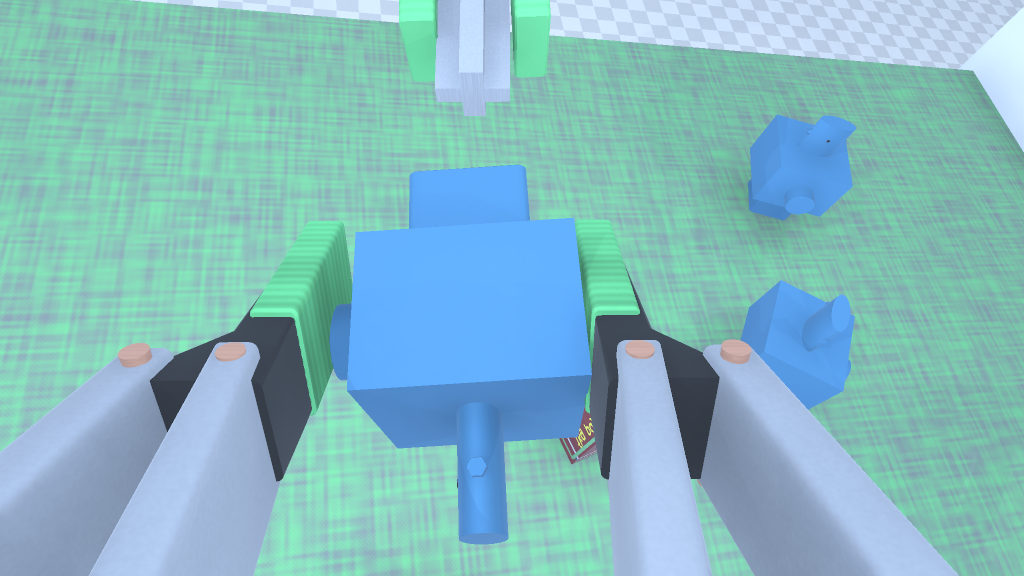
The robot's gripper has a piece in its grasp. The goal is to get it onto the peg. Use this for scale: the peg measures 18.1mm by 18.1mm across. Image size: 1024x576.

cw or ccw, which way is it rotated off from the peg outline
ccw

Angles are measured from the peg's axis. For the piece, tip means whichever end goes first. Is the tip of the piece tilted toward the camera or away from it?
away

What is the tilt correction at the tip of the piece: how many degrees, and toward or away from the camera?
8.5° toward the camera

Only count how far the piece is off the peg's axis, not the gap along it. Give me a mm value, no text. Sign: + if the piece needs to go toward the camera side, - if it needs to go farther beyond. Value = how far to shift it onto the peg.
8.7

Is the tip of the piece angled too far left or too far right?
Too far left

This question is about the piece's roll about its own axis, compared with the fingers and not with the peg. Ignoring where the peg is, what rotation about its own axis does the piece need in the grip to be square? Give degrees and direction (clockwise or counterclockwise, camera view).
2.0° clockwise

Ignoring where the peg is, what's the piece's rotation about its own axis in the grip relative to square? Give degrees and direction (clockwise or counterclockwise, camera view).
2.0° counterclockwise
